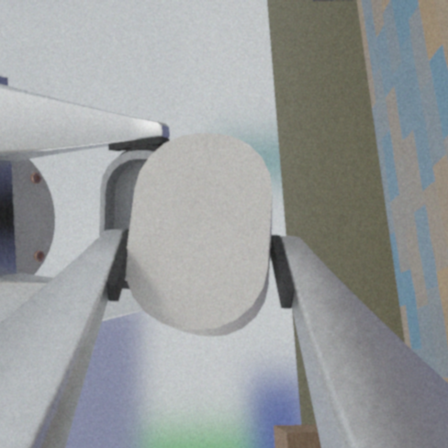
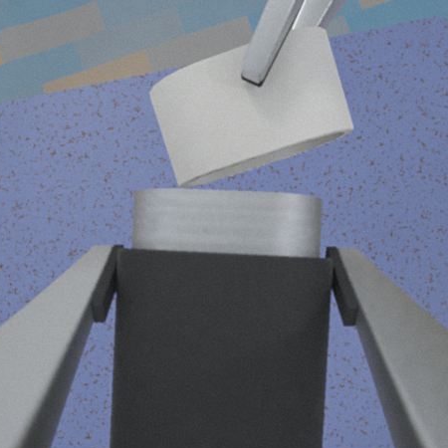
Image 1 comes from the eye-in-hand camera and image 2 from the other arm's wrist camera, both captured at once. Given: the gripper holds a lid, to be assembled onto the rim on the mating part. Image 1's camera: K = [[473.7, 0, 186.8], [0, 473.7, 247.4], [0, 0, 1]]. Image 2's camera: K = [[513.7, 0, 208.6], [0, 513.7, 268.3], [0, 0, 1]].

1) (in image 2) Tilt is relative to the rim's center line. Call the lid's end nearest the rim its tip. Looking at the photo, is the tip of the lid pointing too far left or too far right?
It's pointing too far right.
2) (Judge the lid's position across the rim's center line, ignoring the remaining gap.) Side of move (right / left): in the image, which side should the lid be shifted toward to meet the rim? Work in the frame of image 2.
Left
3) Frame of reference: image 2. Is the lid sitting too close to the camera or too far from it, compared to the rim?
Too far
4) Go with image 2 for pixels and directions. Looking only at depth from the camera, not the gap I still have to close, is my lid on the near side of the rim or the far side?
It's on the far side.
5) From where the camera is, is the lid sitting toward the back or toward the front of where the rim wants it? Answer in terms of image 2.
back
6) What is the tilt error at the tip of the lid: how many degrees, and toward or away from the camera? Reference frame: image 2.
5° away from the camera
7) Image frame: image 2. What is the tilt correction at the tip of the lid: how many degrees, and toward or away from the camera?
5° toward the camera
